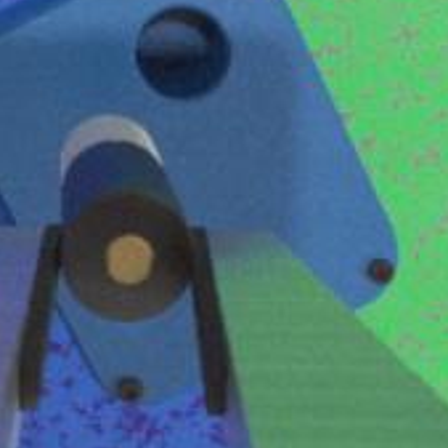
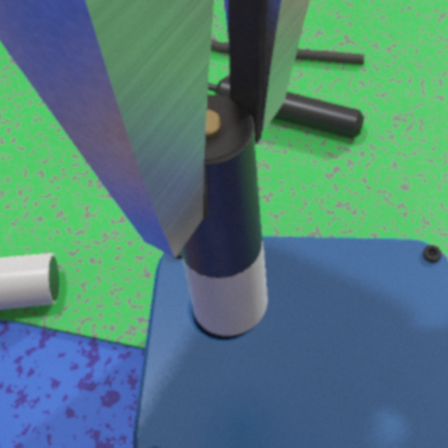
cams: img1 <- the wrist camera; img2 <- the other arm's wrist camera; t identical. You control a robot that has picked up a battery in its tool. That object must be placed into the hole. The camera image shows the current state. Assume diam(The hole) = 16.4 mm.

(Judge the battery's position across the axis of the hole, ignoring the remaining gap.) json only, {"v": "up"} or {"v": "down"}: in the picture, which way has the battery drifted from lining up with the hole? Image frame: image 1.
{"v": "down"}
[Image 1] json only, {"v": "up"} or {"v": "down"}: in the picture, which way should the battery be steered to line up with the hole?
{"v": "up"}
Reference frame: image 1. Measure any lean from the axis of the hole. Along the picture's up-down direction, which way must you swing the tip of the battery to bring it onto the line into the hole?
Upward
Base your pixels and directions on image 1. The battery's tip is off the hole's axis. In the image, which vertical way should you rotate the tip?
Up
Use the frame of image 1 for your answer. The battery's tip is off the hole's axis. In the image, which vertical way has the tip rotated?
Down
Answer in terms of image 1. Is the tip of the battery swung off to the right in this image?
No.
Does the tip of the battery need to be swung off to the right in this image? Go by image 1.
Yes.
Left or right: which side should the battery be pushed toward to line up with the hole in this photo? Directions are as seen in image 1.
right
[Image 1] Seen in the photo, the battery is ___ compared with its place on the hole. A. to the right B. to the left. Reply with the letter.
B
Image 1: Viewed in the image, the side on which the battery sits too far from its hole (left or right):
Left
